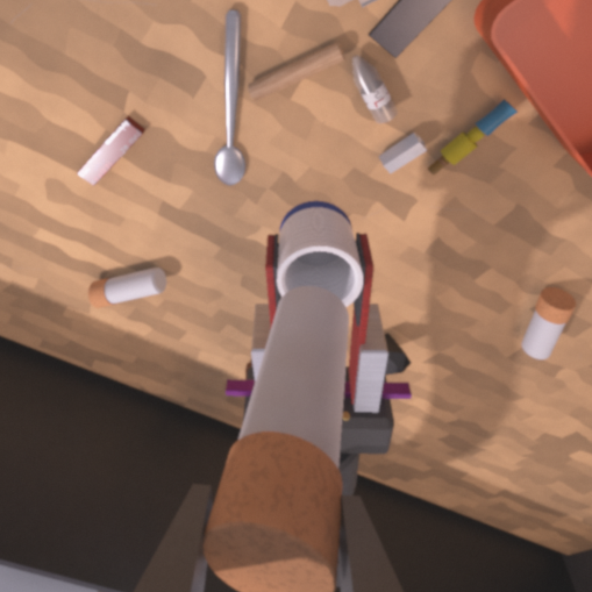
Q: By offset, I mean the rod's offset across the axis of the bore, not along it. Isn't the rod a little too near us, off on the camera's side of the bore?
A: Yes
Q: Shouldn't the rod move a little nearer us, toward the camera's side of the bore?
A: No
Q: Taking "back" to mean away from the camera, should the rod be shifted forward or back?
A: back
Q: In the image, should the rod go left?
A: No
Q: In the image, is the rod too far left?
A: Yes
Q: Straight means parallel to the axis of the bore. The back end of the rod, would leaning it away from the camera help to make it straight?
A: Yes
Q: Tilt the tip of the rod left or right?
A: Left
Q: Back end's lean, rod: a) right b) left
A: b
